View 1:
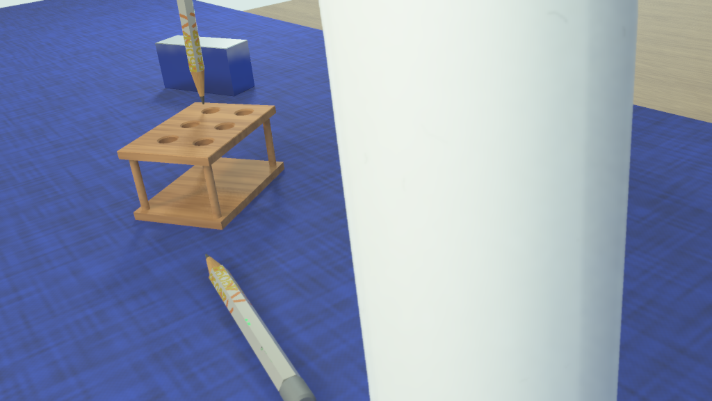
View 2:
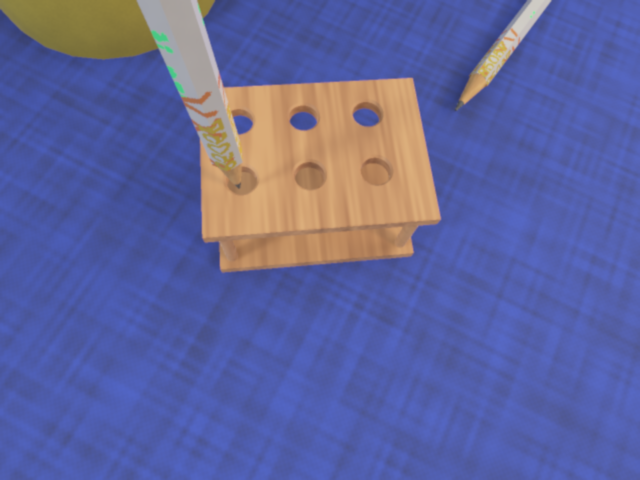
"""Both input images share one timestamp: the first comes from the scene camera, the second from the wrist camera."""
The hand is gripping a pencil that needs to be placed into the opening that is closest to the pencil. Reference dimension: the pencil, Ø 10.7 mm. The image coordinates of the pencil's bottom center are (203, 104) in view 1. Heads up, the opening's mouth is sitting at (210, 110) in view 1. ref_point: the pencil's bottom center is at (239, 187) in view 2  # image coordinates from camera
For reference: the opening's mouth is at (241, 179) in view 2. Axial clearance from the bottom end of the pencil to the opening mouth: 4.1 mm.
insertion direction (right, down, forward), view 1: [0.08, 0.89, 0.46]
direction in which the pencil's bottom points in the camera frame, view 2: [-0.01, 0.31, 0.95]
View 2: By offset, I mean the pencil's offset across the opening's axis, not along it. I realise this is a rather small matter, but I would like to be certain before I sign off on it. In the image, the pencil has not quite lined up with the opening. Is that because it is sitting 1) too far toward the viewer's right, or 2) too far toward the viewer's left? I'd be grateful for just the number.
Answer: 2
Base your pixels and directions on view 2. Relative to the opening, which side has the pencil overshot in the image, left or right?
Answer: Left
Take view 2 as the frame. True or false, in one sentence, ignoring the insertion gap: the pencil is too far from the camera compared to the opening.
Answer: False, it is not too far from the camera.
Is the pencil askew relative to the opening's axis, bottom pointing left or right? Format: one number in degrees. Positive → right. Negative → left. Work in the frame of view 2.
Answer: 3
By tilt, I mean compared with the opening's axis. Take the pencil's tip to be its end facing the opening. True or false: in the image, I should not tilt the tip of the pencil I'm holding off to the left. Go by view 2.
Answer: False
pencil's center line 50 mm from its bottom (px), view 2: (207, 103)
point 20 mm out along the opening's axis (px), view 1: (205, 81)
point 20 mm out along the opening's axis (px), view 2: (234, 151)
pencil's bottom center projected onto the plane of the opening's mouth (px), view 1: (204, 109)
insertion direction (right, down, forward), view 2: [-0.05, 0.32, 0.94]
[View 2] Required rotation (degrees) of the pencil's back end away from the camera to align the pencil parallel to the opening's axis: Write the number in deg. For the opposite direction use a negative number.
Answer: 0
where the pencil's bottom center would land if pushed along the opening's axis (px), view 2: (240, 192)
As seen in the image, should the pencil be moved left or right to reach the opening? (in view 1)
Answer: Right
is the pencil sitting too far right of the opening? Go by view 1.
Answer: no
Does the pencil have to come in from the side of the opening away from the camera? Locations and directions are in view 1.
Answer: Yes
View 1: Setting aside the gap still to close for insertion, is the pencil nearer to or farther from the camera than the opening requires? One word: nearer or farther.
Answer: farther
